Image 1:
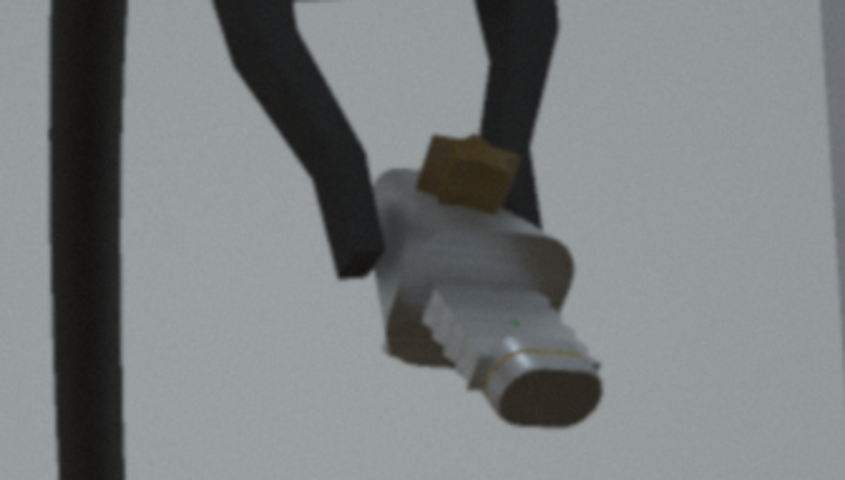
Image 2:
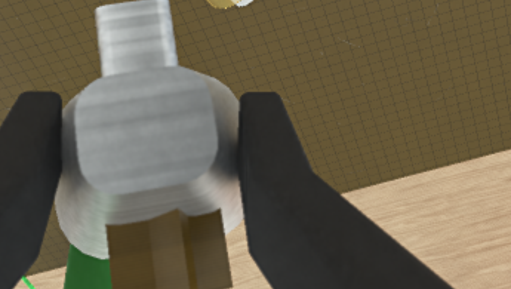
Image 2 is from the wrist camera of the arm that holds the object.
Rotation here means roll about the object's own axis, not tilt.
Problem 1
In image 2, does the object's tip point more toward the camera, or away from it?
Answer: away
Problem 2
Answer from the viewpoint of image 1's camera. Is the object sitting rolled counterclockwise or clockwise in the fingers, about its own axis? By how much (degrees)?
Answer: 9° clockwise
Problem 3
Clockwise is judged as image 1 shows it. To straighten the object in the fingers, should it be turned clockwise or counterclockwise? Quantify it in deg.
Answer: 9° counterclockwise
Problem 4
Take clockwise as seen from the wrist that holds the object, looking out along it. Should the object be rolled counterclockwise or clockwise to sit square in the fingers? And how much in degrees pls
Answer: 9° clockwise
